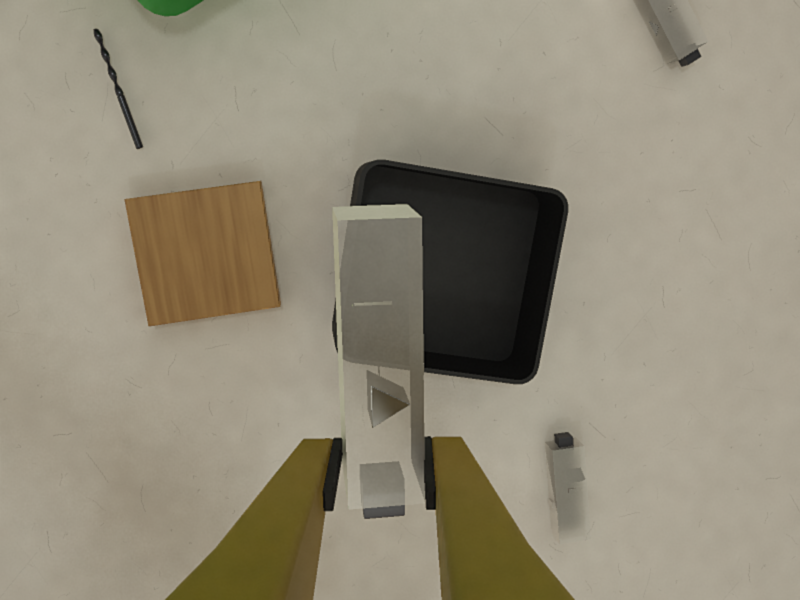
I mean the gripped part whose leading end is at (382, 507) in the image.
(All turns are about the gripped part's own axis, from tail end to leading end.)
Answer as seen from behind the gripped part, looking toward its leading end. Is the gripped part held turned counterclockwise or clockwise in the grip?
Counterclockwise
